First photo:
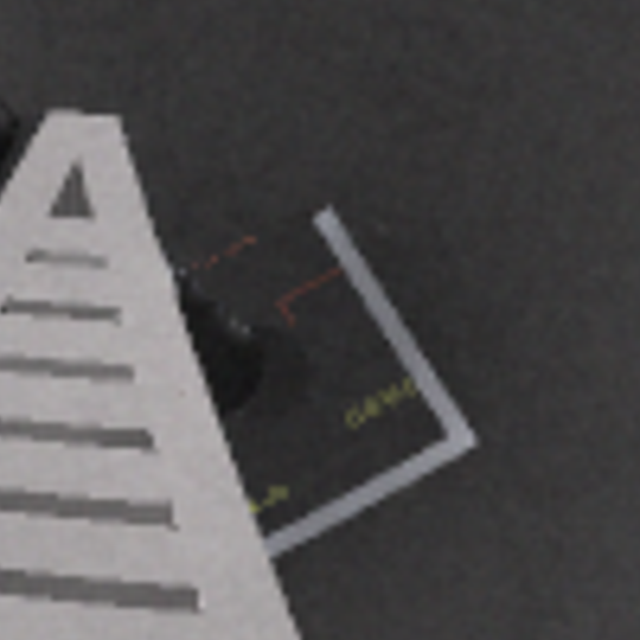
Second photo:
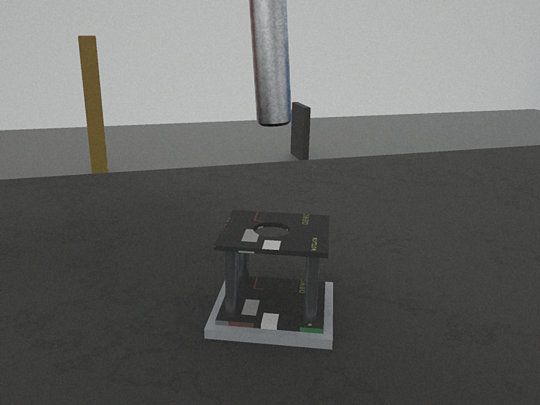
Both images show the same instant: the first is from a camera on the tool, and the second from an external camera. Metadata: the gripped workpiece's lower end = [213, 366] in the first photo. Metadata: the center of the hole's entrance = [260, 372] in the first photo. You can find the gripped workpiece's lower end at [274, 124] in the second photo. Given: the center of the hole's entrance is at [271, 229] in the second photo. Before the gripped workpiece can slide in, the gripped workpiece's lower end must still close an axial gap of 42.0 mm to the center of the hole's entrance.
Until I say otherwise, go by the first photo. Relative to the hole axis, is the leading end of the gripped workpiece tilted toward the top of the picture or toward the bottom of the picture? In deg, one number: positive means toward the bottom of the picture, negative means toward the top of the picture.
4
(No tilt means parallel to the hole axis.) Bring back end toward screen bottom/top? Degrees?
Toward screen bottom, 4°
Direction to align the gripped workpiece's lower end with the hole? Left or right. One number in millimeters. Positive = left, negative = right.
-0.9
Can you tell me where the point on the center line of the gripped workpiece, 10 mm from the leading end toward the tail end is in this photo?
[197, 356]
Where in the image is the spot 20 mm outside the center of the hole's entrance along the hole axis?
[243, 367]
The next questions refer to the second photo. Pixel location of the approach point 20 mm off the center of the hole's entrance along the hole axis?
[272, 180]
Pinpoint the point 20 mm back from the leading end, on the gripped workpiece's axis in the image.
[271, 67]
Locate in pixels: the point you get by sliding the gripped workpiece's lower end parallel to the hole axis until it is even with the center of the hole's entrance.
[272, 230]
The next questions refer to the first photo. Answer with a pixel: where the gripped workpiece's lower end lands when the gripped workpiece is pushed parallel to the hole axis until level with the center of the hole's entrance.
[254, 379]
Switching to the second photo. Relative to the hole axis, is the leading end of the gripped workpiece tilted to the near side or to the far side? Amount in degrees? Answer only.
near side, 1 degree
